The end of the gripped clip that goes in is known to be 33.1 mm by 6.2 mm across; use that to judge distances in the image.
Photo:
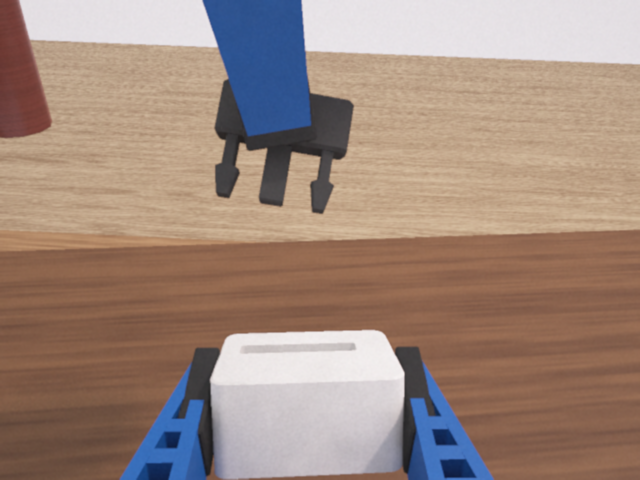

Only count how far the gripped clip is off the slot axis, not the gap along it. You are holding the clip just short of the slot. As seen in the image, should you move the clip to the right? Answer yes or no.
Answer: Yes
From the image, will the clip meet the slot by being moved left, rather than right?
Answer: No
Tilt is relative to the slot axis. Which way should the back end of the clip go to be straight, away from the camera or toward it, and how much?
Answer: Toward the camera, 17 degrees.
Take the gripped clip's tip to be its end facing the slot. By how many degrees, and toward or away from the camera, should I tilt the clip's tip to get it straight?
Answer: 17 degrees, away from the camera.
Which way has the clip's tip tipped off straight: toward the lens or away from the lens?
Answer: Toward the lens, by 17°.
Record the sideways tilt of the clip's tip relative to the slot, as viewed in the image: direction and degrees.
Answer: Left, 10°
